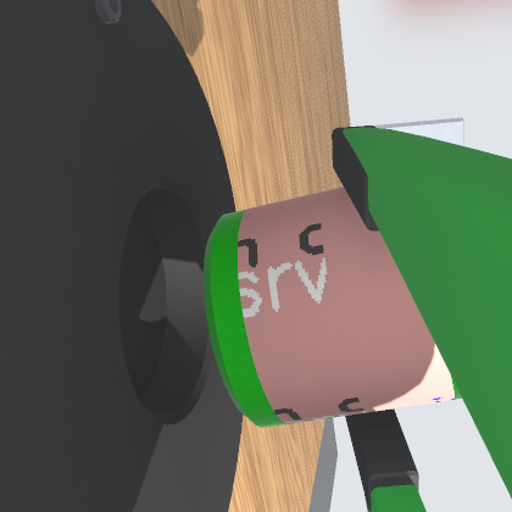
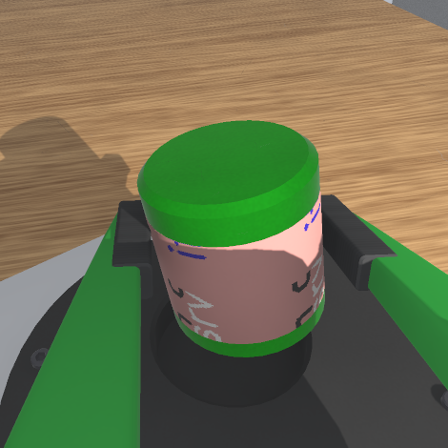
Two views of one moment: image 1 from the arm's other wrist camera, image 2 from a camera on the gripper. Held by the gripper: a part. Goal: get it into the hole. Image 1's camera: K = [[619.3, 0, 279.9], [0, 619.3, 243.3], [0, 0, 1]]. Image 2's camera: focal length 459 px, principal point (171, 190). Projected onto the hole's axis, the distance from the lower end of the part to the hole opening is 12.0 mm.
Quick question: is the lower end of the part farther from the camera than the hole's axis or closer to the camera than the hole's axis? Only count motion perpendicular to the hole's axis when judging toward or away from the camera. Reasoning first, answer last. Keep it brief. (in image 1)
Image 1: leading end at (240, 319), hole at (177, 299)
Image 2: leading end at (247, 298), hole at (229, 330)
Let g be the gap along the axis, d the offset away from image 1's camera, and s the offset downward in image 1
s ≈ 4.2 mm
In image 1 it looks 12.2 mm out along the axis: 0.92 g + 0.39 d - 0.01 s = 12.2
In image 2 it looks 8.6 mm out along the axis: 0.6 g + 0.76 d - 0.23 s = 8.6
Solving: g = 12.0 mm, d = 3.1 mm
So: farther
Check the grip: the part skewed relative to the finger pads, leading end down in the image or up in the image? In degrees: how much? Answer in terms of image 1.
12° down
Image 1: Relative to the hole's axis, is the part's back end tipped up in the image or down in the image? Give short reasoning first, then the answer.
Leading end at (240, 319)
30 mm back along its center line: (392, 290)
If it were straight, that would be at (395, 316)
The difference has a component of 25.6 px up in the image
At about 5.42 px/mm, that's 25.6 / 5.42 = 4.7 mm
Its back end leans asin(4.7 / 30) = 9° that way, so its leading end points down in the image
So: up
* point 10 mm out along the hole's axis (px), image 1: (225, 298)
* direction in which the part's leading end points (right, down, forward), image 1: [-0.96, 0.20, 0.21]
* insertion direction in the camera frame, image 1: [-0.97, 0.05, 0.23]
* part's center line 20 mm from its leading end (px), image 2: (238, 244)
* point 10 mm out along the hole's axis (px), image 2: (229, 307)
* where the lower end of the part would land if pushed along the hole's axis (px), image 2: (246, 326)
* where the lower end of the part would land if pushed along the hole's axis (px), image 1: (183, 320)
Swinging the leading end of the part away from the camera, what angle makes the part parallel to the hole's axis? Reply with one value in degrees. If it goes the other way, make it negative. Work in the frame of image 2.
+3
